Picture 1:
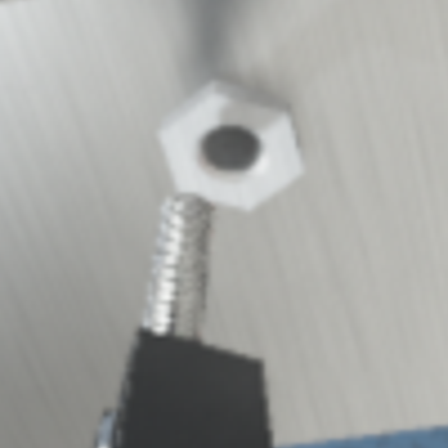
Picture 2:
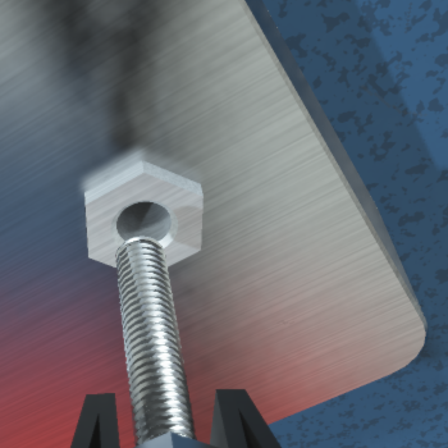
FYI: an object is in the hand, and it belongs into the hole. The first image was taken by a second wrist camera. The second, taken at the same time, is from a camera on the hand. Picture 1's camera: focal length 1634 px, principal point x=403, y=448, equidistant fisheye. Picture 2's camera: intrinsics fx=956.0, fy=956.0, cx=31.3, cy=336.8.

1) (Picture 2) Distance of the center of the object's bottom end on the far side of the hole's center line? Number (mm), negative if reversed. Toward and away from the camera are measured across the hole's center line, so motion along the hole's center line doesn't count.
-3.8
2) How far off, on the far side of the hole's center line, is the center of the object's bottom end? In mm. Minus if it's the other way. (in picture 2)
-3.8
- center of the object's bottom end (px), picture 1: x=190, y=211
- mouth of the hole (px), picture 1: x=232, y=153
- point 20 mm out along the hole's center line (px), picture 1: x=221, y=272
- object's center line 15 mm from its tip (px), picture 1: x=176, y=304
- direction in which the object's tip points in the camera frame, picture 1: [0.00, -0.74, 0.67]
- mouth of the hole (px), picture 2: x=144, y=227
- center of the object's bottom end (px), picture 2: x=140, y=255
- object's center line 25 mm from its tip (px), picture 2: x=161, y=409
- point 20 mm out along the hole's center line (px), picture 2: x=158, y=335
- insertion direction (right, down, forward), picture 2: [0.00, -0.69, 0.72]
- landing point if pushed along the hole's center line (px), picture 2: x=133, y=204
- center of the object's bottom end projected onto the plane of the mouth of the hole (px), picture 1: x=197, y=153
